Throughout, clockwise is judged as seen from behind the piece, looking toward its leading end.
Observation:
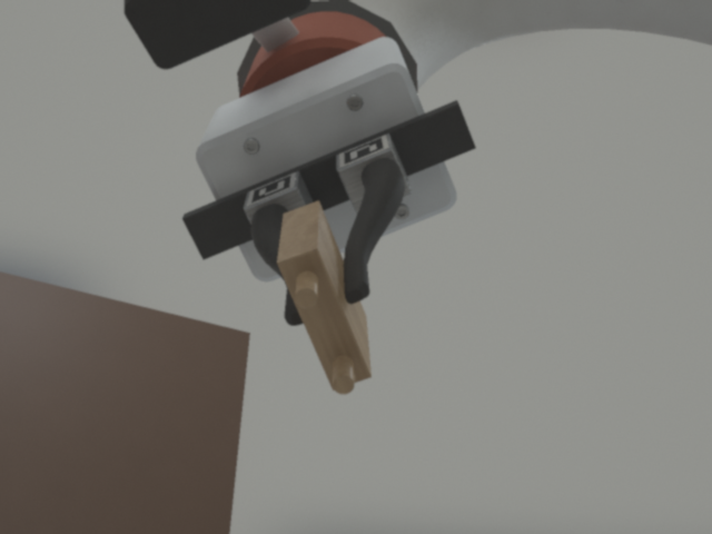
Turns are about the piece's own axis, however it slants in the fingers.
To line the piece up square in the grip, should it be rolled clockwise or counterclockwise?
Clockwise

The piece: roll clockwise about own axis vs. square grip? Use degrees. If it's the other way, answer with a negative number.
-2

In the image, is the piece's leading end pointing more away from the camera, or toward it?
Toward
